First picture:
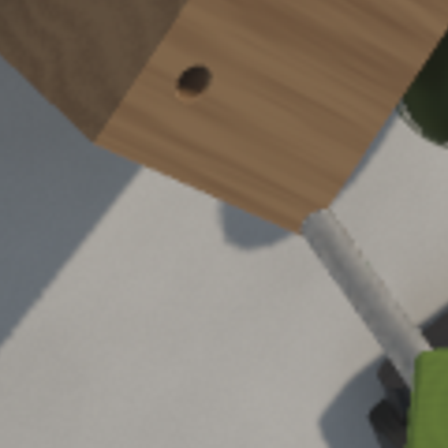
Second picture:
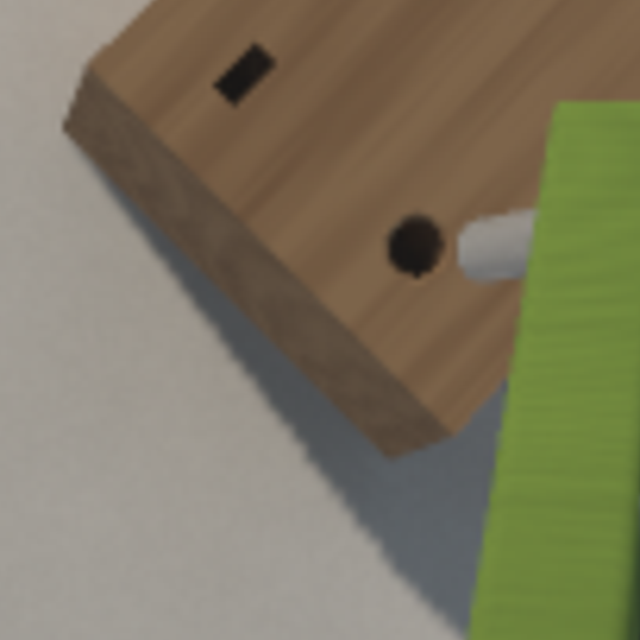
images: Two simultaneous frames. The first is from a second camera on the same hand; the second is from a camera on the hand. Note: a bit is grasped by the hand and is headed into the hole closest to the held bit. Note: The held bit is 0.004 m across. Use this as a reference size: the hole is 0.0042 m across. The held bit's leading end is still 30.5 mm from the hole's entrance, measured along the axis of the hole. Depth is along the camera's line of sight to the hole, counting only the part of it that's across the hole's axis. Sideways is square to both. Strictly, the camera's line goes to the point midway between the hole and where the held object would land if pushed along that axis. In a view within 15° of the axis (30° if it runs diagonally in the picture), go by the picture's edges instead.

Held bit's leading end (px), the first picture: (314, 219)
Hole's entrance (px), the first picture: (193, 83)
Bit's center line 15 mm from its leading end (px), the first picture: (392, 328)
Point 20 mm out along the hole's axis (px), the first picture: (288, 164)
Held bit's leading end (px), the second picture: (480, 251)
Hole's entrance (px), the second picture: (417, 247)
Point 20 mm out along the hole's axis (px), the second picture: (462, 214)
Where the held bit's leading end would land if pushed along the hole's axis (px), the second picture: (409, 297)
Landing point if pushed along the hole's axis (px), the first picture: (166, 90)
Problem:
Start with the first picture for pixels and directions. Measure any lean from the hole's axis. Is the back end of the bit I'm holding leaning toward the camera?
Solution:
No.
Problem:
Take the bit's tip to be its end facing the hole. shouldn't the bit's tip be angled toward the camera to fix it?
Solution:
no
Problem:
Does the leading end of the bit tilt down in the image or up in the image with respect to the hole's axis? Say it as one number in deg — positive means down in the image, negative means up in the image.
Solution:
-12
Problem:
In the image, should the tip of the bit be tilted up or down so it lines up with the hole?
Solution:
down
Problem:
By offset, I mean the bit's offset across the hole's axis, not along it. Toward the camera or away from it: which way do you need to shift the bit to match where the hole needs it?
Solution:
Away
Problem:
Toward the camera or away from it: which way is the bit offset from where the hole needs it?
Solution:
Toward
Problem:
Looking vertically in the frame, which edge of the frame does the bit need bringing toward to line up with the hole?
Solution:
The top edge
